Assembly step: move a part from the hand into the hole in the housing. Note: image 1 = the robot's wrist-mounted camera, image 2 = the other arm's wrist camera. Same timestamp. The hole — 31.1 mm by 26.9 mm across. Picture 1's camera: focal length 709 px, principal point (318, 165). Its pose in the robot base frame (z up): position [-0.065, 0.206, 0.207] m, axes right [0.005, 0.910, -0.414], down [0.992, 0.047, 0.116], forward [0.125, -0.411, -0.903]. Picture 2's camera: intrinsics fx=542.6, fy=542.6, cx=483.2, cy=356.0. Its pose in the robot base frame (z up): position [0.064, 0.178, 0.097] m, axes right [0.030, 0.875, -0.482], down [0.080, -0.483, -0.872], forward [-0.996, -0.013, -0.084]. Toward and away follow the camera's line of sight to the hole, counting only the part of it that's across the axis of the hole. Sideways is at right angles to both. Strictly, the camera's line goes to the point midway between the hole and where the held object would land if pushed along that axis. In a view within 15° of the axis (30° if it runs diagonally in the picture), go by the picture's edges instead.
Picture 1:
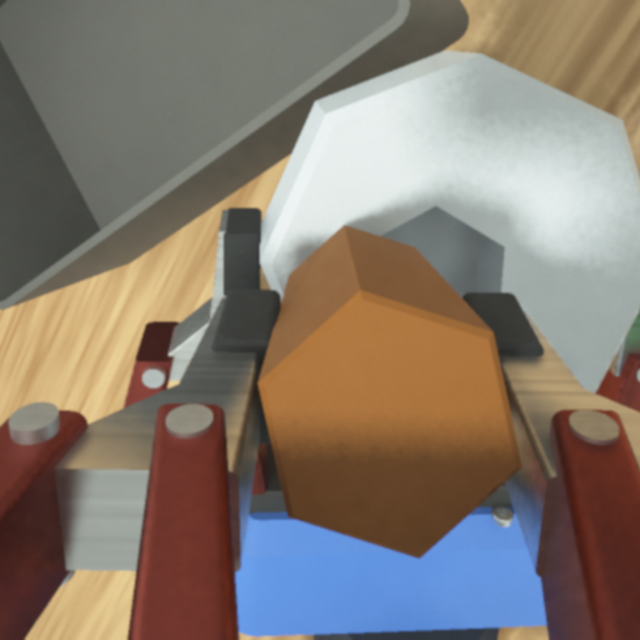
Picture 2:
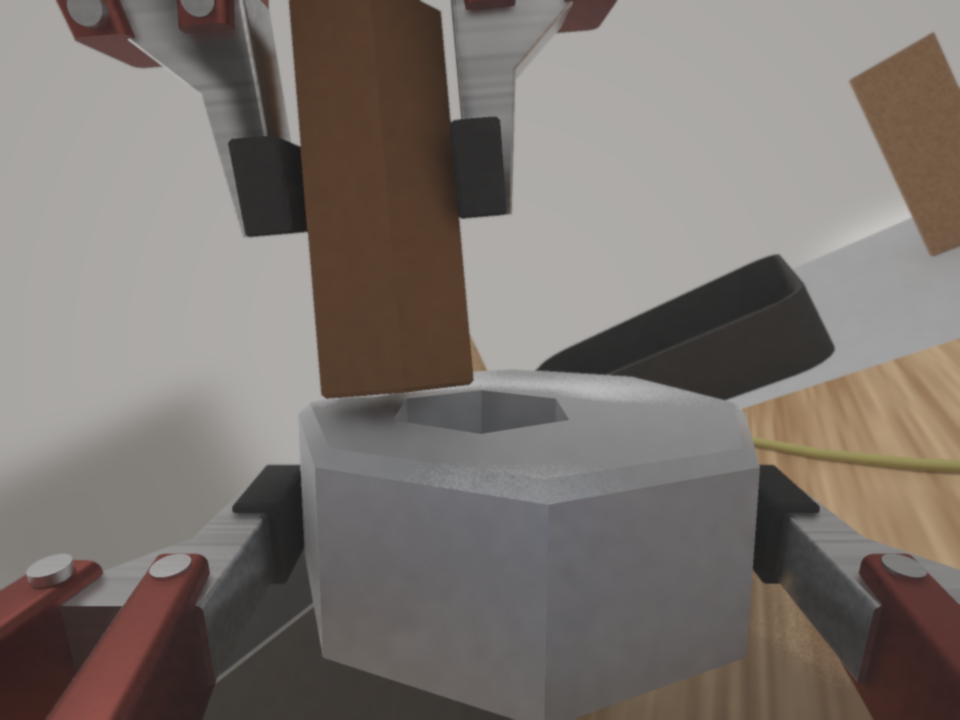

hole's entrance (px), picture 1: (431, 286)
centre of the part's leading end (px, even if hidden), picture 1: (359, 296)
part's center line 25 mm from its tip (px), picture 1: (368, 331)
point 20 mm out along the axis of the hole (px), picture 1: (460, 330)
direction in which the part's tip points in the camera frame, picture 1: [0.01, -0.02, 1.00]
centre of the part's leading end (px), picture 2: (397, 390)
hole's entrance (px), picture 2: (481, 408)
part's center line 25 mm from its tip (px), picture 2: (384, 240)
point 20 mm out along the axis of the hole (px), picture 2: (481, 287)
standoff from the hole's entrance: 3 mm
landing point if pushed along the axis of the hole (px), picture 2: (397, 409)
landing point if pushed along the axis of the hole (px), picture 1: (357, 290)

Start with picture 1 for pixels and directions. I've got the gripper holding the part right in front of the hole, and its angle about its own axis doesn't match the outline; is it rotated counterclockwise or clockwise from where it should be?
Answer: It's rotated 14° counterclockwise from where it should be.

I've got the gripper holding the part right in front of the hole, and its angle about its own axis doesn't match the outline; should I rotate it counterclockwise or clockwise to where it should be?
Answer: Rotate it 14° clockwise.

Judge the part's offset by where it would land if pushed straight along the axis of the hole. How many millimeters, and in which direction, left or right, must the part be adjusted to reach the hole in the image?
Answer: 12 mm, right

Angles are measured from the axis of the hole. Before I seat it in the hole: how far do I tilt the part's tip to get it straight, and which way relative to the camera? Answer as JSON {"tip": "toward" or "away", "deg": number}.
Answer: {"tip": "toward", "deg": 10}

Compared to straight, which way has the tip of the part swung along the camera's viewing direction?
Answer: Away from the camera
